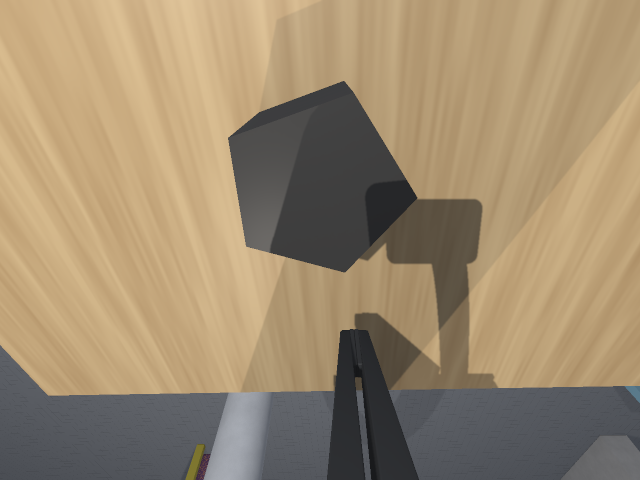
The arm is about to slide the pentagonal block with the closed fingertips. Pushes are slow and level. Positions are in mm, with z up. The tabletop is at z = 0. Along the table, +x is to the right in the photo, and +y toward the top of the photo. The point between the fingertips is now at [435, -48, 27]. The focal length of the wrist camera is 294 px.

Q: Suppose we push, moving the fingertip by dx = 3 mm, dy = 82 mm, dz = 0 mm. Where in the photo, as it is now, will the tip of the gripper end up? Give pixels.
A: [378, 154]

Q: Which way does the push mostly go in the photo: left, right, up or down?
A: up

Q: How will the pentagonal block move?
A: It slides, and turns counterclockwise by about 25° (seen from above).
